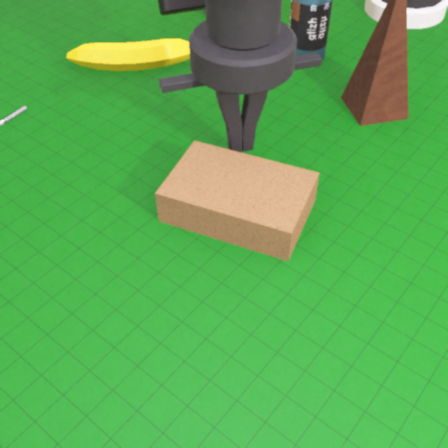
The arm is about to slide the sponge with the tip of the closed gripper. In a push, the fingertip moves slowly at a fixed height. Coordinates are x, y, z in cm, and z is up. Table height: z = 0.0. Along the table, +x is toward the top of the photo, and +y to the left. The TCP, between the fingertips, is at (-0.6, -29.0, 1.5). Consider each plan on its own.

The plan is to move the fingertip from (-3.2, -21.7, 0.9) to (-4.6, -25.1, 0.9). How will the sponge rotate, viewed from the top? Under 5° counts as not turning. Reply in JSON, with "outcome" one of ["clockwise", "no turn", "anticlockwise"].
{"outcome": "no turn"}

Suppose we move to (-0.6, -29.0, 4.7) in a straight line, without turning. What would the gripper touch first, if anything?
Nothing

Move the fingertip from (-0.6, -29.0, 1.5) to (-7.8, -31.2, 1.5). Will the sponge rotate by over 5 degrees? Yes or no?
Yes

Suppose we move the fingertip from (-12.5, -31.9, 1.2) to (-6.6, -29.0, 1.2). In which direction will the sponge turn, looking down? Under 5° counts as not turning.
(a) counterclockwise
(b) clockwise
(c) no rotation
a

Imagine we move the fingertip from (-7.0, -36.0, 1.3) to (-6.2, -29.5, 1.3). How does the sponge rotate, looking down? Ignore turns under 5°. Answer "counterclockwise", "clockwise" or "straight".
straight

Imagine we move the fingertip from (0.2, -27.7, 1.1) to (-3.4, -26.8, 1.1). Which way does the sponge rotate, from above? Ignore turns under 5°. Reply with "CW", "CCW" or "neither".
CCW

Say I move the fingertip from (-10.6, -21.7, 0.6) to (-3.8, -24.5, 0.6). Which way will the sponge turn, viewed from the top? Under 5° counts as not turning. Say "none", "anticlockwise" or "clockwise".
clockwise

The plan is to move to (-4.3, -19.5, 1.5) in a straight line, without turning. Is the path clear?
No

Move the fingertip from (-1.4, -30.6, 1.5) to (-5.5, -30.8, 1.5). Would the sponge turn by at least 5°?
Yes

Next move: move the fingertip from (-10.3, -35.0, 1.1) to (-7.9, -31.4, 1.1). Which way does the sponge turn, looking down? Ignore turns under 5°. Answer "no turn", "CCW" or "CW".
no turn

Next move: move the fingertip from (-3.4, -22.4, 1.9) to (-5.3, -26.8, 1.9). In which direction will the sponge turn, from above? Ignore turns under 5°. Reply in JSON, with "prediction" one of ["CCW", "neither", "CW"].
{"prediction": "neither"}

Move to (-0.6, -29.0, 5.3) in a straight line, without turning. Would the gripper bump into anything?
No

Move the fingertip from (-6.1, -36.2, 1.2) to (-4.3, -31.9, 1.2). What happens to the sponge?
It slides, and turns counterclockwise by about 20° (seen from above).

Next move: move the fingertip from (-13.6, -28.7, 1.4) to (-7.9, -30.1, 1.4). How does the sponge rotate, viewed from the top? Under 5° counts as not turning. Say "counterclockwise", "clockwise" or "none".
counterclockwise

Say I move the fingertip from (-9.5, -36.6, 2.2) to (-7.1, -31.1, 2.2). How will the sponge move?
It slides along with almost no turn.

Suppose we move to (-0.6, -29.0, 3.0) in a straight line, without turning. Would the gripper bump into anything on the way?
No.
